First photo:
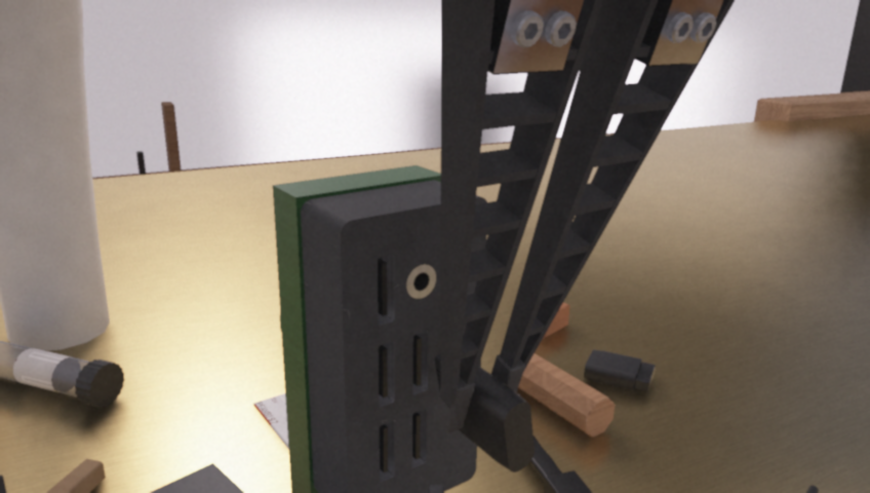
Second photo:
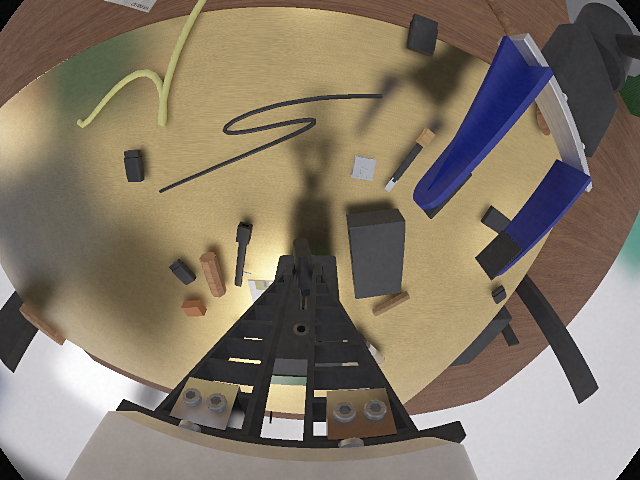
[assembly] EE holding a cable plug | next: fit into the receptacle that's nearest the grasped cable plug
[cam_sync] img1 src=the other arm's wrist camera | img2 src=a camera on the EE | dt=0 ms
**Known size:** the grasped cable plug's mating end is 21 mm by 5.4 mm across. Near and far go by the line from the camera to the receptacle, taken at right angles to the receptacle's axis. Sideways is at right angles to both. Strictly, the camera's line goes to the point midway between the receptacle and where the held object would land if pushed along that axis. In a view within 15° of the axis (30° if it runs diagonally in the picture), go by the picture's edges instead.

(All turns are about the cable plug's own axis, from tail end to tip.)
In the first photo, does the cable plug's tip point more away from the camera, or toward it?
Away
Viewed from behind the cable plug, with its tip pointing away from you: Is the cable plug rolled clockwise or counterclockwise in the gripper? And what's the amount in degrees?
Counterclockwise, 12.0 deg
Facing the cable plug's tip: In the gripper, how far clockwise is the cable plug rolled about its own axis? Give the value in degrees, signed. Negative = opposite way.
12.0
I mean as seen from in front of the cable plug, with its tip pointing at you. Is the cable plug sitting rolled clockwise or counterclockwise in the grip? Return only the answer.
Clockwise
